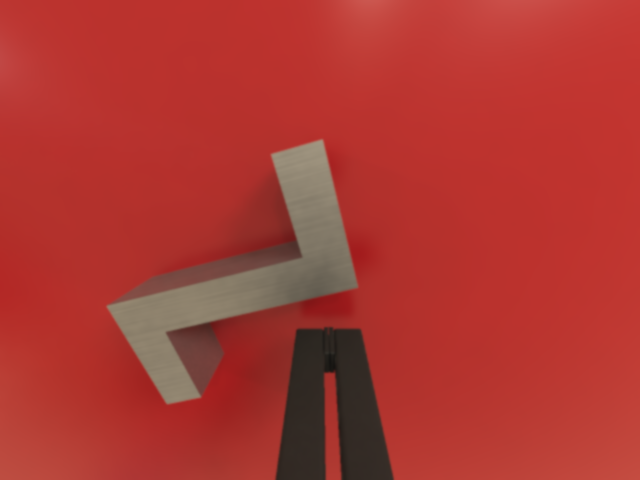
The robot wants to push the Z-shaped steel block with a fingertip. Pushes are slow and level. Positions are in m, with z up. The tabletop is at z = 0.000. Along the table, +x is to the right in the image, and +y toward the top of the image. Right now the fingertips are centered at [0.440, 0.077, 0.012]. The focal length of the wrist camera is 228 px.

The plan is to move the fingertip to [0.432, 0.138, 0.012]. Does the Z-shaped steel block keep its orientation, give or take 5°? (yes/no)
no
